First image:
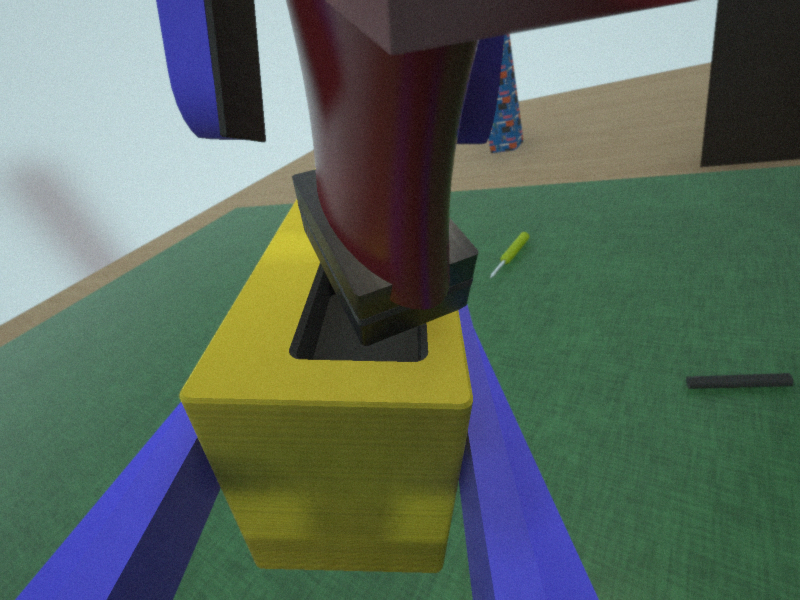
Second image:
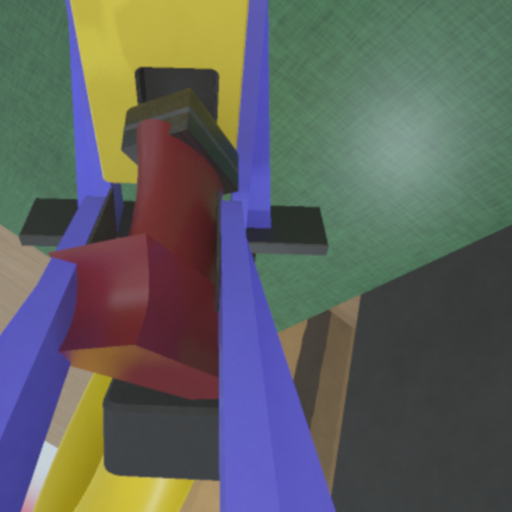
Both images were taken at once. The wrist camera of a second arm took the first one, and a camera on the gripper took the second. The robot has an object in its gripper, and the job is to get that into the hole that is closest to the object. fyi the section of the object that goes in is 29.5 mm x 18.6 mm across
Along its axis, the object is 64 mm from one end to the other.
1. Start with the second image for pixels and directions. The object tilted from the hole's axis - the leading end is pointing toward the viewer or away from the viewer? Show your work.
If it were straight, the object would be seen about 37° from end-on
It's seen about 52° from end-on
Its tail end leans 52 - 37 = 15° away from the viewer, so its leading end points toward the viewer
=> Toward
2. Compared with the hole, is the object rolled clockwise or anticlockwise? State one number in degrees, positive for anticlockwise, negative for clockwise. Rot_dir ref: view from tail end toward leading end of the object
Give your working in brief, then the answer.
Across its leading end, its midline runs from (157, 138) to (215, 121)
Matched to the hole, that would run from (153, 129) to (218, 131)
So it's rolled about 27° anticlockwise
=> +27
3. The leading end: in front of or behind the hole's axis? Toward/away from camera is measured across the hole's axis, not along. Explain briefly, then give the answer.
The second image: leading end at (185, 130), hole at (178, 121)
The first image: leading end at (379, 269), hole at (366, 298)
Let g be the gap along the axis, d the offset away from the second image's camera, and s the offset to the right in the second image
s ≈ 2.4 mm
In the second image it looks 2.3 mm out along the axis: 0.59 g + 0.81 d - 0.01 s = 2.3
In the first image it looks 5.1 mm out along the axis: 0.82 g - 0.57 d - 0.12 s = 5.1
Solving: g = 5.7 mm, d = -1.3 mm
=> In front
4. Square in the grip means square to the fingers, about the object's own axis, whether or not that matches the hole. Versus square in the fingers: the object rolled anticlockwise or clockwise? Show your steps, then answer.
Across its leading end, its midline runs from (157, 138) to (215, 121)
Square in the fingers, that would run from (153, 129) to (218, 131)
So it's rolled about 27° anticlockwise
=> Anticlockwise
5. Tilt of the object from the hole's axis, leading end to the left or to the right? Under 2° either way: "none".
none
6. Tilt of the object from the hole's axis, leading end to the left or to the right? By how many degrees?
Left, 1°
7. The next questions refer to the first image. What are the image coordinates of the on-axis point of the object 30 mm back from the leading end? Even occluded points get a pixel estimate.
(371, 98)
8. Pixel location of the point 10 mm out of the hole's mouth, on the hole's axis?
(364, 250)
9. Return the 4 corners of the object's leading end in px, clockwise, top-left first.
(308, 236), (391, 211), (462, 308), (364, 347)
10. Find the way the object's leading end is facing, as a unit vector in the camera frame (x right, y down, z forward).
[-0.01, 0.63, 0.77]
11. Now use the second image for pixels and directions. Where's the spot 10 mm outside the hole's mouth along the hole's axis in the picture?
(175, 143)
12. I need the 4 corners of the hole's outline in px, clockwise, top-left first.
(137, 70), (215, 72), (212, 164), (146, 162)
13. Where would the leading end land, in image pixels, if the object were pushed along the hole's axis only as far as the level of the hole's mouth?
(187, 118)
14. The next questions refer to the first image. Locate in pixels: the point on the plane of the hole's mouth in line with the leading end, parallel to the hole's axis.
(380, 295)
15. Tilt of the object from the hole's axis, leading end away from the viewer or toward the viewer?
Away
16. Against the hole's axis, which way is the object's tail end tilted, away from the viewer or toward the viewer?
Toward
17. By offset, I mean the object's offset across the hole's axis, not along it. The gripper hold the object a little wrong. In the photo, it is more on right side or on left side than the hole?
Right side
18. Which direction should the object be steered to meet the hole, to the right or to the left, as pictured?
It should be steered to the left.
